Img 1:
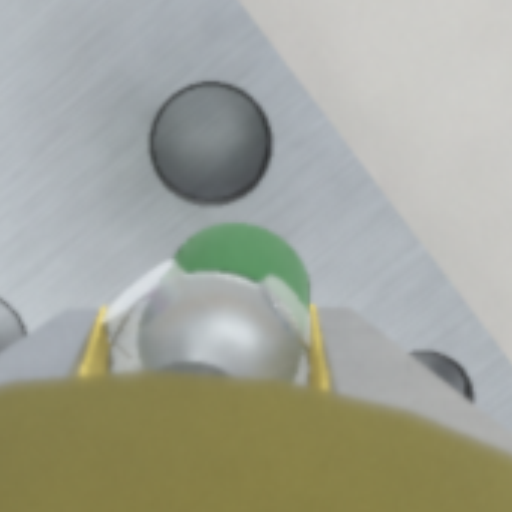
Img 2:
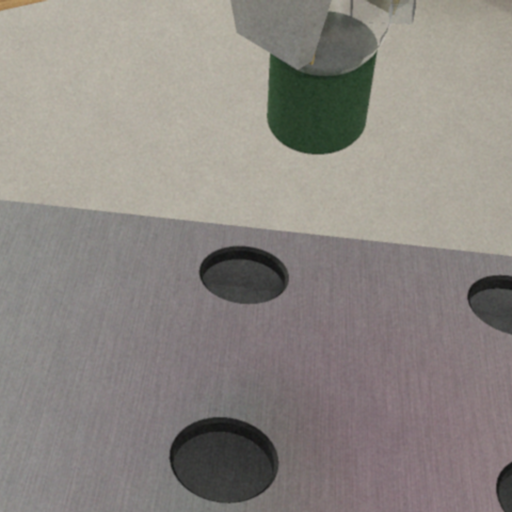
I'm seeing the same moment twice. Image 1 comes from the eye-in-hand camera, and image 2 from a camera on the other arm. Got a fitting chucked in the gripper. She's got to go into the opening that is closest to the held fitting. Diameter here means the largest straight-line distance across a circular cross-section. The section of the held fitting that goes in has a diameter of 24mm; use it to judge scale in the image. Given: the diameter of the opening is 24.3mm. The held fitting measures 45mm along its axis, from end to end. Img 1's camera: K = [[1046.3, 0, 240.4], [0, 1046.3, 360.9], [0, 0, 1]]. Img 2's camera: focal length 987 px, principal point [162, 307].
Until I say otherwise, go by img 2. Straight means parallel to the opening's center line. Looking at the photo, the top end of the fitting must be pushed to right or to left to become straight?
right

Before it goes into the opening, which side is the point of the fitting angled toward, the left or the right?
It's angled toward the right.

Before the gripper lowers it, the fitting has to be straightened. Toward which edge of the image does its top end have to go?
Right

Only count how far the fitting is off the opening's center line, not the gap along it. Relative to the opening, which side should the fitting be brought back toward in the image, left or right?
Left

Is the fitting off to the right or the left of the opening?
It's off to the right.

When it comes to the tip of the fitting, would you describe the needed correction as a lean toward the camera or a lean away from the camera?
Toward

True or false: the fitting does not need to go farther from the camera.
False

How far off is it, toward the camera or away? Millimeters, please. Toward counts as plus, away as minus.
+8.3 mm

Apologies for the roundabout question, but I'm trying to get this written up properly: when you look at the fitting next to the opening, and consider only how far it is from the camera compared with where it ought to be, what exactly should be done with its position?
Move it farther from the camera
